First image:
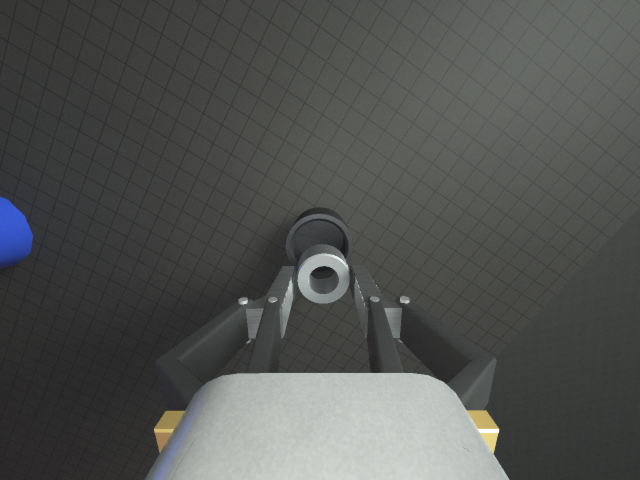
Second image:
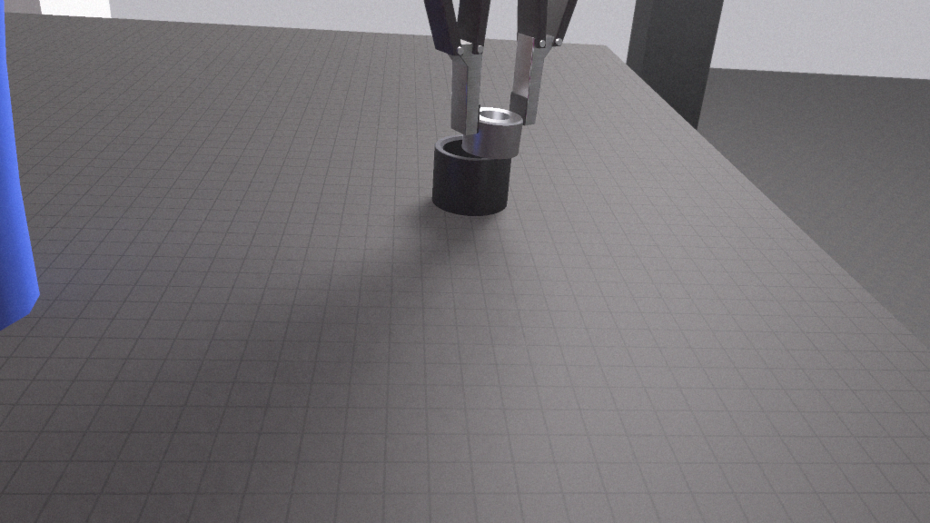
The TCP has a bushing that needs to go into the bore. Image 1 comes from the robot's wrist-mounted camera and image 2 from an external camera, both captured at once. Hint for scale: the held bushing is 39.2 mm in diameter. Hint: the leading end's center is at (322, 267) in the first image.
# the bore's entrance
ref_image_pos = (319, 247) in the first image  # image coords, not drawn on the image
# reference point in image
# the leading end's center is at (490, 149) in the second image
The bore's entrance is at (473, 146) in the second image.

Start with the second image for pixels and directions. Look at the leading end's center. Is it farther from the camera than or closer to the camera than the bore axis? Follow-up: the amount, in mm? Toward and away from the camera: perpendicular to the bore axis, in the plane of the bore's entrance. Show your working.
The second image: leading end at (490, 149), bore at (473, 146)
The first image: leading end at (322, 267), bore at (319, 247)
Let g be the gap along the axis, d the offset away from the second image's camera, and s the offset to the right in the second image
s ≈ 11.7 mm
In the second image it looks -1.0 mm out along the axis: 0.95 g + 0.32 d = -1.0
In the first image it looks 16.0 mm out along the axis: 0.28 g - 0.78 d + 0.56 s = 16.0
Solving: g = 2.7 mm, d = -11.1 mm
Answer: 11.1 mm closer
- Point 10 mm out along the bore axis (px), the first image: (319, 251)
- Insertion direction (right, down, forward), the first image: [0.01, -0.25, 0.97]
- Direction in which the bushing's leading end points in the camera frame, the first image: [-0.04, -0.26, 0.96]
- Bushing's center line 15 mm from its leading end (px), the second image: (492, 128)
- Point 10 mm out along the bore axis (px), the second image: (474, 133)
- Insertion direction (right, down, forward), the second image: [-0.07, 0.89, 0.46]
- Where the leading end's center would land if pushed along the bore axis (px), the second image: (489, 153)
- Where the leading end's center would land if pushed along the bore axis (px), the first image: (322, 266)
